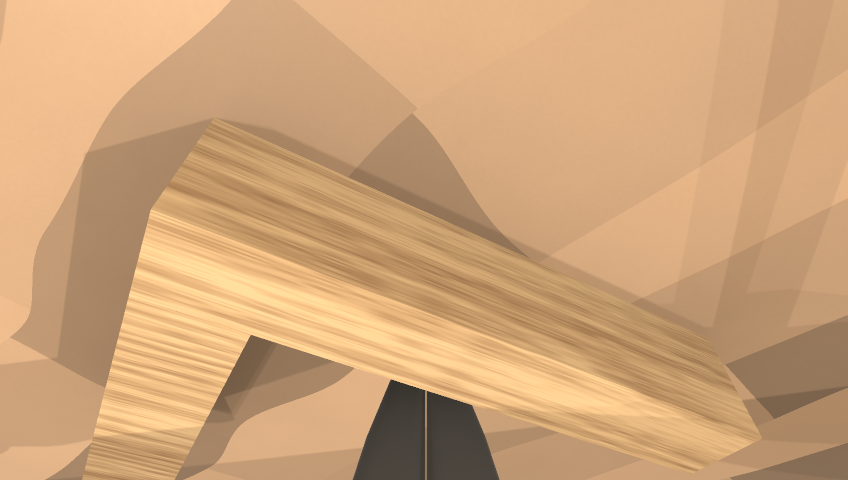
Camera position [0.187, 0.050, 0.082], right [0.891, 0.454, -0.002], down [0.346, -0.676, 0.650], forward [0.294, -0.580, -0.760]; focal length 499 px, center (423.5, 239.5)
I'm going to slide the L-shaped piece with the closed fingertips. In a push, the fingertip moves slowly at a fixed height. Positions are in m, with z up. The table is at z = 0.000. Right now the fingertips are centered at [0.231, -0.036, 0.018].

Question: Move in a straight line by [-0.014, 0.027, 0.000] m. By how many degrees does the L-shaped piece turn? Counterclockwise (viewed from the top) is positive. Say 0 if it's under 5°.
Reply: 21

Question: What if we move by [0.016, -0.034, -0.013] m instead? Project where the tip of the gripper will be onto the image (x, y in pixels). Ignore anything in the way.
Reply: [421, 416]

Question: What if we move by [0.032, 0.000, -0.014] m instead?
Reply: [534, 366]
